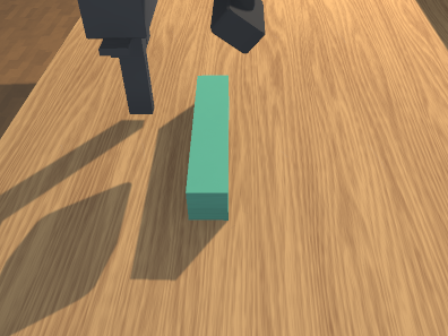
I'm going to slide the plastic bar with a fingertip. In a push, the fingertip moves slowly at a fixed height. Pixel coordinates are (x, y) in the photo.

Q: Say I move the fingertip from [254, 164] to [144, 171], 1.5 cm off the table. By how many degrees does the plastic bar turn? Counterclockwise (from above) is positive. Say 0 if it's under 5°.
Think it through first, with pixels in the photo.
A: In the photo, it goes mostly left.
The center of mass is at [210, 138].
The push's line passes below the center of mass.
Pushing left, below the center of mass, turns it clockwise.
Answer: -47
